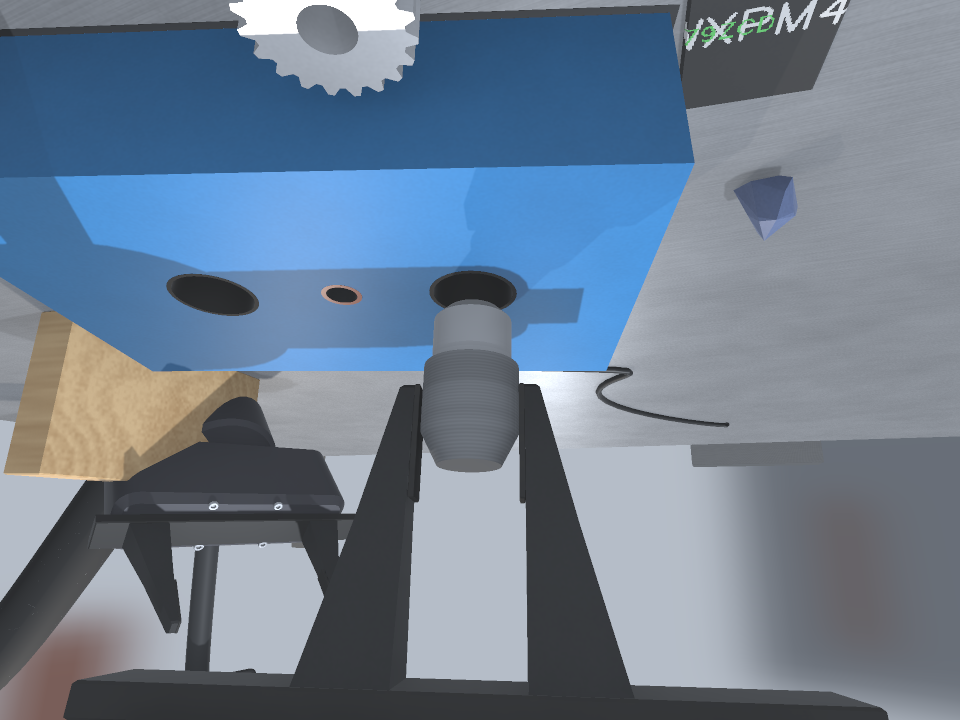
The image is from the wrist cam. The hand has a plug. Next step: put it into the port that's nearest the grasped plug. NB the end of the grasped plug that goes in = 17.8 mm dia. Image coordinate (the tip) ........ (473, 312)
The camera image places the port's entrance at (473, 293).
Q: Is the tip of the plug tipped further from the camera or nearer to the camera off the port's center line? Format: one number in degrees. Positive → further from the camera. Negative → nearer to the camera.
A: 0.0
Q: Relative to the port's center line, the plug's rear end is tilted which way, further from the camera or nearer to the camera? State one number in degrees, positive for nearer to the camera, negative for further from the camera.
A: 0.0
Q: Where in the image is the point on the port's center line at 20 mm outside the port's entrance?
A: (470, 376)
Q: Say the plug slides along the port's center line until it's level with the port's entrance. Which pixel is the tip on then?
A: (473, 302)
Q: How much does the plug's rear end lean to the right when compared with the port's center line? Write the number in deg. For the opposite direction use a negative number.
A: 0.0
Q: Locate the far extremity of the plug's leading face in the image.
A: (472, 324)
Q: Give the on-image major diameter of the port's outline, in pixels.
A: 79 px
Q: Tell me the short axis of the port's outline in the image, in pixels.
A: 39 px
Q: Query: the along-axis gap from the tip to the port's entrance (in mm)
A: 2.6 mm
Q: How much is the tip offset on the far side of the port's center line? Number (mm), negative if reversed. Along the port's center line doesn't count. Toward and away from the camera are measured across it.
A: 4.1
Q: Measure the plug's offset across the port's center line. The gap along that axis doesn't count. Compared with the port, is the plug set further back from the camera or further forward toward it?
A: Further back
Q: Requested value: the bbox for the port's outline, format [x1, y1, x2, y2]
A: [433, 273, 512, 312]
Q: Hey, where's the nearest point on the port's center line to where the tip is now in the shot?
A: (472, 303)
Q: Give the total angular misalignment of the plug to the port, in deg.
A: 0.0°
